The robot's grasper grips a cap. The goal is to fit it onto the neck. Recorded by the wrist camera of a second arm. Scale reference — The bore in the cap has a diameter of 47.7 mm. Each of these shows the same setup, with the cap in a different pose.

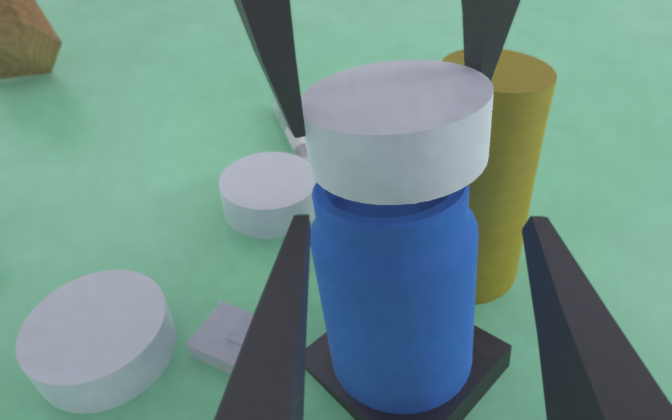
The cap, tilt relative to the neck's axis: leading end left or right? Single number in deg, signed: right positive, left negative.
-0.1

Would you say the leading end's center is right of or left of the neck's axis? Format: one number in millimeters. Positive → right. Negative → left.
2.8
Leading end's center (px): [396, 155]
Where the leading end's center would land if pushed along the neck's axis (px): [397, 179]
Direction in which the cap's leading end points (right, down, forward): [0.13, 0.81, 0.57]
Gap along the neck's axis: 8.1 mm

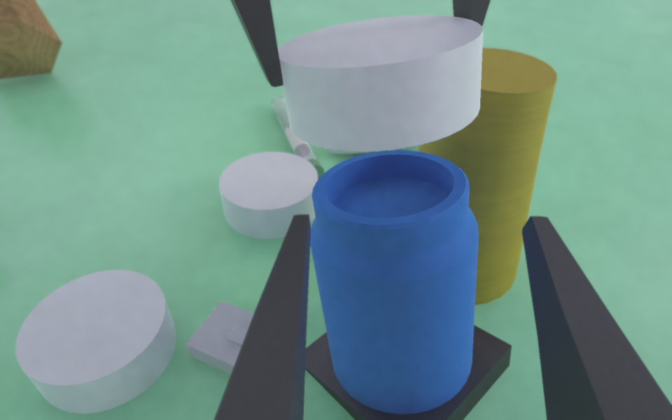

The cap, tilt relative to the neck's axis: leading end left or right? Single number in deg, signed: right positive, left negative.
0.3

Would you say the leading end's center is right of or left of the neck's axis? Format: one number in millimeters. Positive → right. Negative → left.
-0.4
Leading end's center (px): [382, 111]
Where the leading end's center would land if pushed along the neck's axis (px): [387, 183]
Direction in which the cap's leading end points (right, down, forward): [0.13, 0.84, 0.53]
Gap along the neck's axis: 22.4 mm

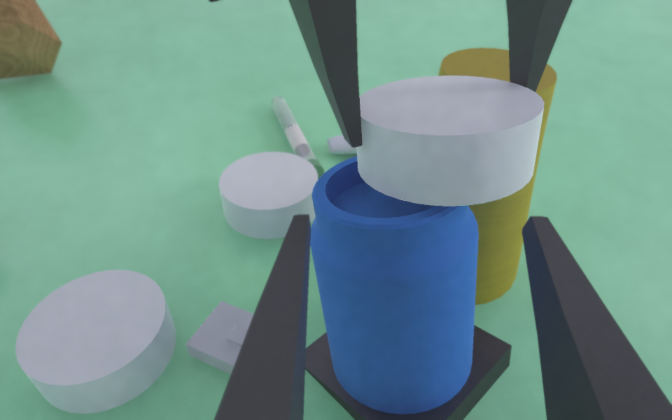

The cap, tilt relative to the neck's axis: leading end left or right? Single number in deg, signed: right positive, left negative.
-2.6

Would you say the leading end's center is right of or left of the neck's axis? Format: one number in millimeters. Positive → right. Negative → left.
16.0
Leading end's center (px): [442, 163]
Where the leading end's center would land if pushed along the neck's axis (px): [442, 170]
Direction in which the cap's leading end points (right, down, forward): [0.08, 0.86, 0.51]
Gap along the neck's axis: 2.2 mm

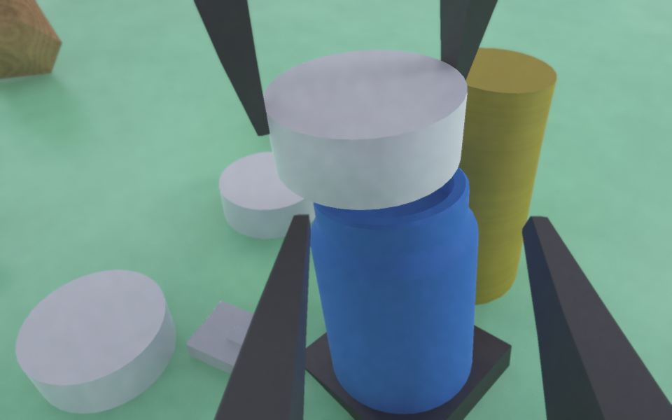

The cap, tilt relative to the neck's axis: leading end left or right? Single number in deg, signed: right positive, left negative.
-2.4

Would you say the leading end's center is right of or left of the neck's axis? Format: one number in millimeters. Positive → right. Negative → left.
-5.6
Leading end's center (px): [366, 152]
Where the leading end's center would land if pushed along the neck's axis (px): [369, 190]
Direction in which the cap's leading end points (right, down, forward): [0.09, 0.77, 0.63]
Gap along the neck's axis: 12.2 mm

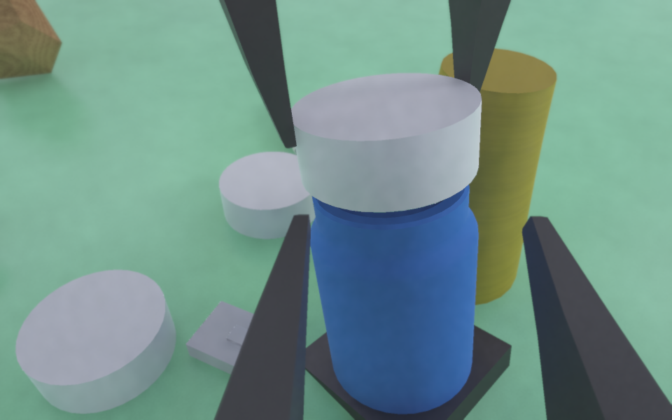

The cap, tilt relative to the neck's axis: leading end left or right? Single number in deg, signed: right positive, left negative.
0.0

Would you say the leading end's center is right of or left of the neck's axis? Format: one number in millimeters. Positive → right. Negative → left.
0.0
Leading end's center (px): [387, 165]
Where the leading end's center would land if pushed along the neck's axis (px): [388, 182]
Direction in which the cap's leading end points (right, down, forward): [0.12, 0.84, 0.52]
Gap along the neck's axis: 5.7 mm

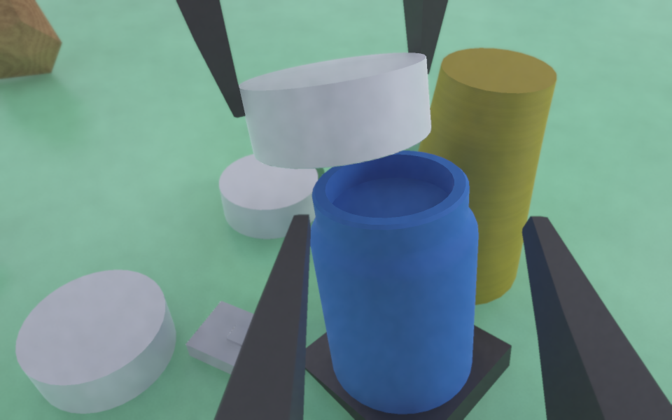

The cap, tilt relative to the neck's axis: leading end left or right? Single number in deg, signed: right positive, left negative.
1.8

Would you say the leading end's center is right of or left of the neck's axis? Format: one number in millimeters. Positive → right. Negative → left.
-12.4
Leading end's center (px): [341, 138]
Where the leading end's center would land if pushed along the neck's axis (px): [346, 182]
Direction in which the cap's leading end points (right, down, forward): [0.15, 0.91, 0.40]
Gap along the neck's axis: 14.6 mm

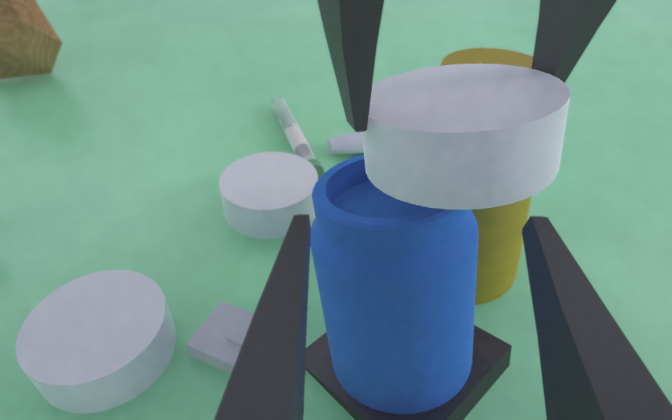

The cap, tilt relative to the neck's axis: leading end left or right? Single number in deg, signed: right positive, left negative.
0.0

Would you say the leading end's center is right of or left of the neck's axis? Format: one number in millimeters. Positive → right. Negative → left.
19.5
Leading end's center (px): [457, 160]
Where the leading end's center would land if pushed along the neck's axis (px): [456, 185]
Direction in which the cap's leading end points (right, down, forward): [0.12, 0.84, 0.52]
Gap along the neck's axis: 7.7 mm

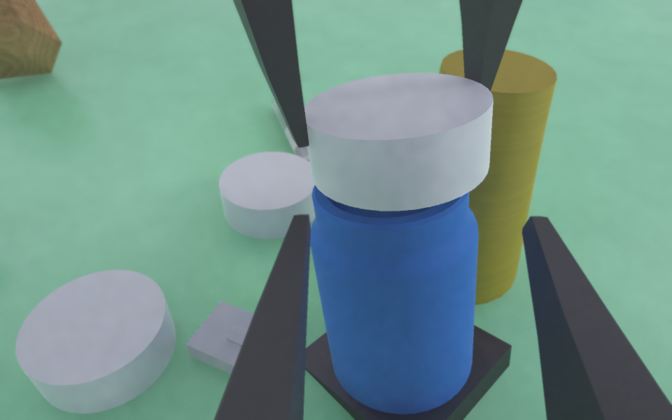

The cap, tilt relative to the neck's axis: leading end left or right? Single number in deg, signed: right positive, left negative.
0.0

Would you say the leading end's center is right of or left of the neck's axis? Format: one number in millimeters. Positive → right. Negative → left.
3.1
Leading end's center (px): [397, 164]
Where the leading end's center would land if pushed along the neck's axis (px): [398, 179]
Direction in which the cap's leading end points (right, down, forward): [0.12, 0.84, 0.52]
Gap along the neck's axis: 5.0 mm
